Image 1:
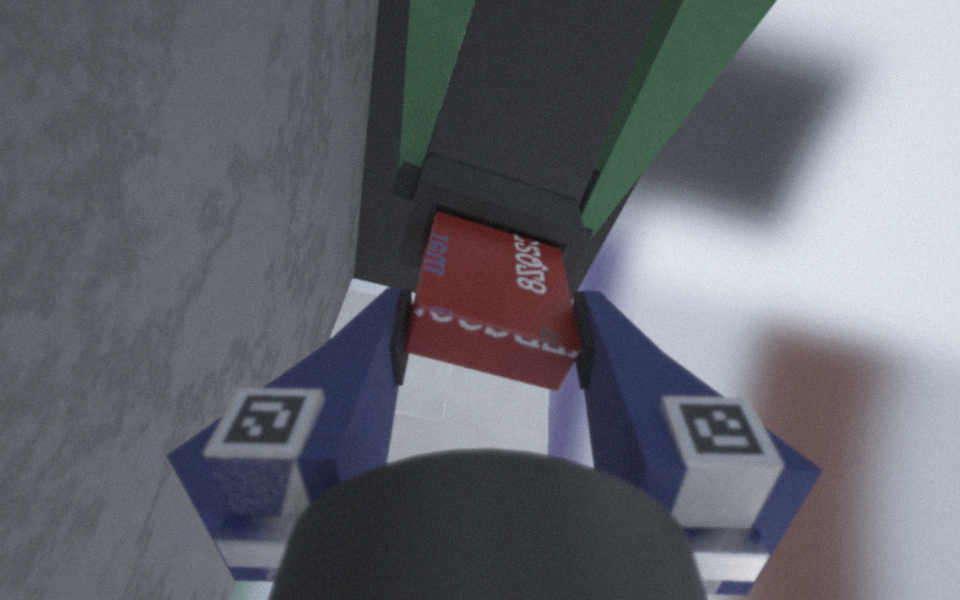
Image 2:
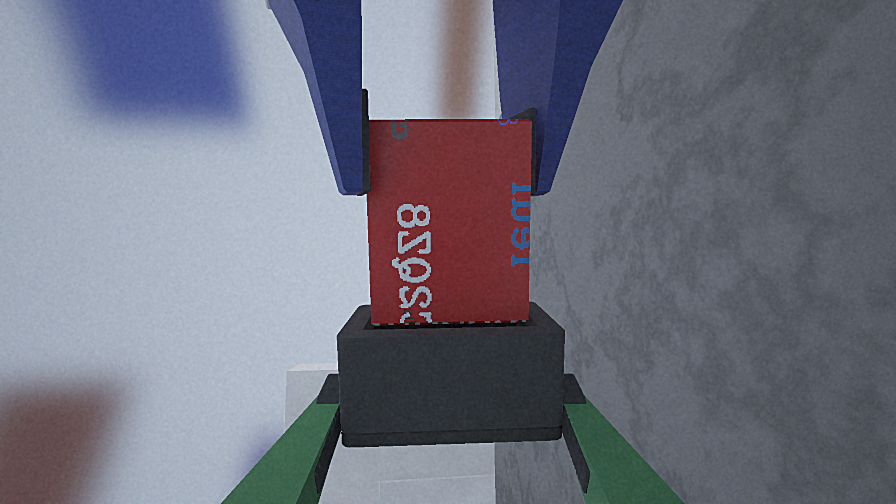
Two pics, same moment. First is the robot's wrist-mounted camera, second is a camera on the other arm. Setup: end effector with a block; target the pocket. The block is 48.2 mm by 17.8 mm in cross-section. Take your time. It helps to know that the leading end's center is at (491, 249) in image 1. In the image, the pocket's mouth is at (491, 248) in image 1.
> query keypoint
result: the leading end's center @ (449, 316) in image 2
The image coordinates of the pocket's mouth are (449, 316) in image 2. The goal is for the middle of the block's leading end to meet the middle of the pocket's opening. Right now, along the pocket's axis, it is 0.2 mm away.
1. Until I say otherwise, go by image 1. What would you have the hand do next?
It's lined up and straight, so push it straight in.
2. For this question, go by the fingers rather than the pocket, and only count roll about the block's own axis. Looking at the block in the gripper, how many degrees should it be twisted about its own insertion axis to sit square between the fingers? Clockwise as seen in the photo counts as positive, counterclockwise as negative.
-18.1°
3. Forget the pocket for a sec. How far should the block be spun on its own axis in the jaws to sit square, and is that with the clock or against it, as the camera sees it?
18.1 degrees against the clock
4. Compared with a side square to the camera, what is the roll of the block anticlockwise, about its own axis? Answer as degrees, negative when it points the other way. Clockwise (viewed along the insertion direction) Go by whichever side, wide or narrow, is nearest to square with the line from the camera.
-18.9
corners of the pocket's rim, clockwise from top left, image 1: (436, 208), (560, 246), (542, 285), (423, 251)
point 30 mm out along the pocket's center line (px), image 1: (491, 291)
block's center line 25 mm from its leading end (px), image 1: (491, 284)
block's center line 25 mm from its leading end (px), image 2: (448, 240)
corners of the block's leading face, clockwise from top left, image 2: (382, 311), (513, 308), (524, 322), (374, 325)
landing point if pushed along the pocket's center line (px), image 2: (449, 316)
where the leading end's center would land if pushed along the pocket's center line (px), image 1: (491, 249)
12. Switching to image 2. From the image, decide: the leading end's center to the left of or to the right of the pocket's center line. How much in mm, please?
0 mm
